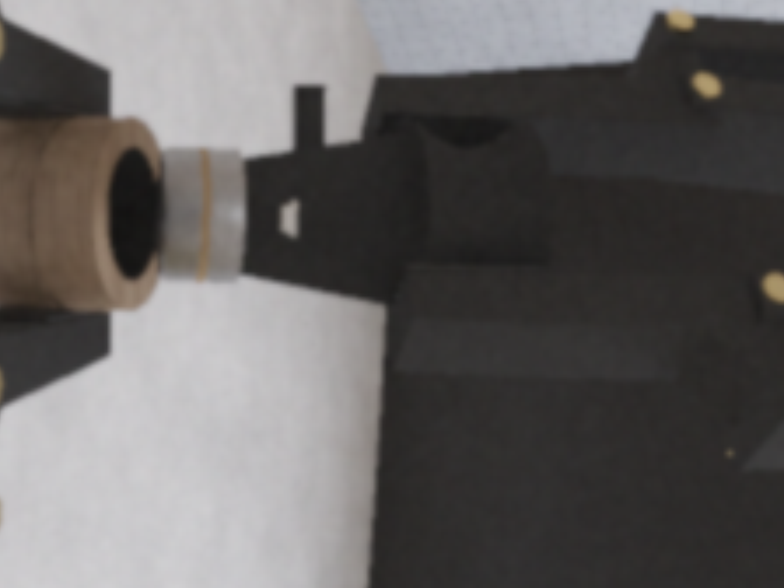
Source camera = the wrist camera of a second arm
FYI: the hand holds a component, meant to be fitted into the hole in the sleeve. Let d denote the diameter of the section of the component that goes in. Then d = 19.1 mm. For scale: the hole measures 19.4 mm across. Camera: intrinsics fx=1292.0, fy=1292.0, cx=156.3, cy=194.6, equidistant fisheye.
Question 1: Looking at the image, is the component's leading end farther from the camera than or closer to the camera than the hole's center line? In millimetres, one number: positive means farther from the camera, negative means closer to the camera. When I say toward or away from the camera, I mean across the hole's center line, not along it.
0.0

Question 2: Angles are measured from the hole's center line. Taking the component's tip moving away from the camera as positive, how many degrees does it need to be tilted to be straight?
25°

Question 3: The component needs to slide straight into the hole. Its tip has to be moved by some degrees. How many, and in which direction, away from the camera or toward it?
25 degrees, away from the camera.
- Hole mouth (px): (134, 214)
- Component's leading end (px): (160, 214)
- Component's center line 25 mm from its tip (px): (334, 218)
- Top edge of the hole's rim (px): (134, 146)
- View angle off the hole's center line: 67°
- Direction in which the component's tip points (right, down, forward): [-1.00, -0.03, -0.05]
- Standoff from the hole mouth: 4.0 mm
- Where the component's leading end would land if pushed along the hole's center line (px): (134, 213)
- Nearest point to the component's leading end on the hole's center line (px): (160, 214)
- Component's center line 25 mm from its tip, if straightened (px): (331, 215)
